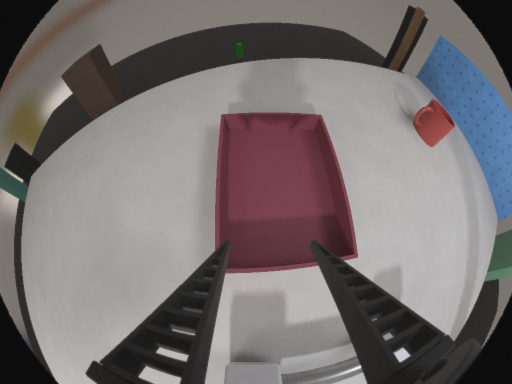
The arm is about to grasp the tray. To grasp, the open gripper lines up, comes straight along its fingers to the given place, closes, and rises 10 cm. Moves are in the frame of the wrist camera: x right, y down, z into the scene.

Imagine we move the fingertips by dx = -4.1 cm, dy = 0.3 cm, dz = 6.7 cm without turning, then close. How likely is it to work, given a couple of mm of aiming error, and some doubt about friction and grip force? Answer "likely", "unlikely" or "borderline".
likely

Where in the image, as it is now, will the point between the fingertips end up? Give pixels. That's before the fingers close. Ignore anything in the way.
(222, 226)

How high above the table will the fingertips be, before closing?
1.8 cm

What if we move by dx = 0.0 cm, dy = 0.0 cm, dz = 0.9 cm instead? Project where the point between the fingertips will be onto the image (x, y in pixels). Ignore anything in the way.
(270, 240)
